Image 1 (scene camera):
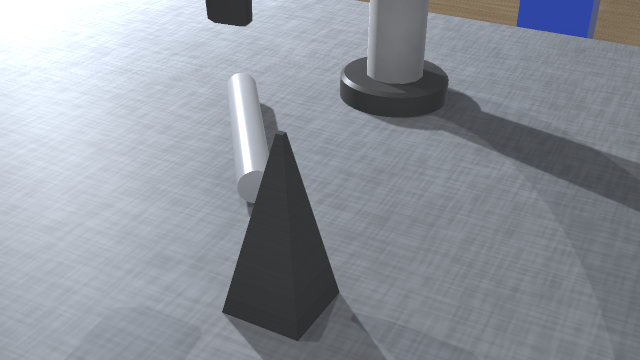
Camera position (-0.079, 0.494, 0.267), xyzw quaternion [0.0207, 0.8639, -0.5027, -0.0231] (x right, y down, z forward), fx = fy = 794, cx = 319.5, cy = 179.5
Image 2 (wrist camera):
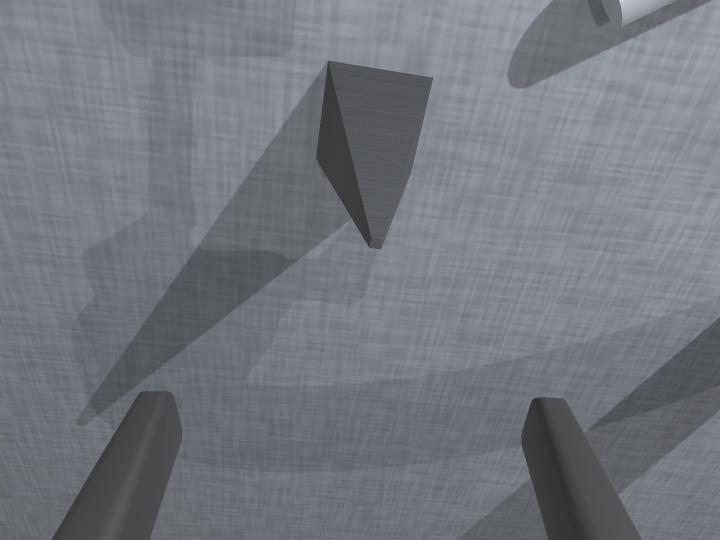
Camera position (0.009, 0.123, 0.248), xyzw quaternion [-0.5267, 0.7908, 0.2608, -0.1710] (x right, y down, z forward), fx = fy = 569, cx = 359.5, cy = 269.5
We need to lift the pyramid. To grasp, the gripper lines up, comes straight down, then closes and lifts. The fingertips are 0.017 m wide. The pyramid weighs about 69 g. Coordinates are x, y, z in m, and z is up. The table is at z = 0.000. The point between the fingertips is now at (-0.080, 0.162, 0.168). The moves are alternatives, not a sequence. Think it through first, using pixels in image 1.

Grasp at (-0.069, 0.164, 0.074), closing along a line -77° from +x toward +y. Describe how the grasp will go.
Open fingertips: (237, 154) and (269, 230)
Their height above the table: 0.074 m
Way in: clear.
The fingers overlap it by 0.012 m from their tips.
They only catch its edge, so the first finger pushes it aside.
Answer: A finger catches its edge, and pushes it aside.

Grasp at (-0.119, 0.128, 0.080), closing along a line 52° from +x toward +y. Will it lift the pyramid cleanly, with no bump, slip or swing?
Open fingertips: (308, 171) and (385, 119)
Their height above the table: 0.080 m
Way in: a finger hits the pyramid at (288, 137).
Answer: No
